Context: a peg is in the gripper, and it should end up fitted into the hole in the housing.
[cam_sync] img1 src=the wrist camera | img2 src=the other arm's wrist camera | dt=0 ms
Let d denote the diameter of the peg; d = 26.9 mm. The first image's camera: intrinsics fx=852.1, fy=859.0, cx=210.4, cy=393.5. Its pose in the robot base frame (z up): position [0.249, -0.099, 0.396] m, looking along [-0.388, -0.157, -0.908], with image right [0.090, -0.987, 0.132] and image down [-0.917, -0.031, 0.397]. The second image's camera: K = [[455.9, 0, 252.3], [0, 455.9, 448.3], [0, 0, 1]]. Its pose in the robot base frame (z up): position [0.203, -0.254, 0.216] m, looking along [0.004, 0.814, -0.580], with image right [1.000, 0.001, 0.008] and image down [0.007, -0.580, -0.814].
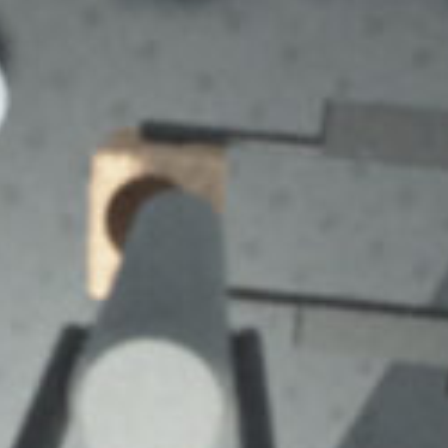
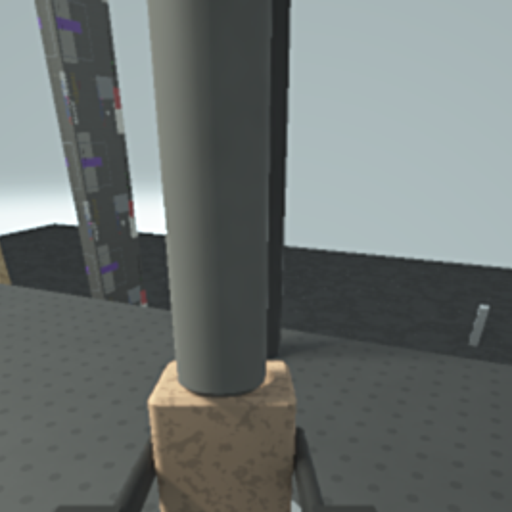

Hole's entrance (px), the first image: (149, 222)
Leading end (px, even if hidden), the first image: (178, 235)
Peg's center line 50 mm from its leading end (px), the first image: (171, 283)
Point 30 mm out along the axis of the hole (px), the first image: (141, 247)
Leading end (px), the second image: (222, 384)
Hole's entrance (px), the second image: (233, 375)
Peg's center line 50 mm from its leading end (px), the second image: (216, 198)
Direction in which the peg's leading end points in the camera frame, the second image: [0.00, 0.88, 0.47]
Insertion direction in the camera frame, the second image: [0.00, 0.88, 0.47]
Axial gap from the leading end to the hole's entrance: 0.1 mm
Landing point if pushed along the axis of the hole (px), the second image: (222, 384)
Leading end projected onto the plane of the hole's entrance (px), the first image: (178, 235)
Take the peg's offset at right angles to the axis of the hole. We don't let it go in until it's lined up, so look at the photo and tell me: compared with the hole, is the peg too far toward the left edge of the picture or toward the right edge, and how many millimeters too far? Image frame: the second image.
Toward the left edge, 3.5 mm
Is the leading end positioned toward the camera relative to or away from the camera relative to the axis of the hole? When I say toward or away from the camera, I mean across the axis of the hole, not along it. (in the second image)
Toward
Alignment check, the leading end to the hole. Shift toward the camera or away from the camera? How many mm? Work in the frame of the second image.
Away, 8.5 mm
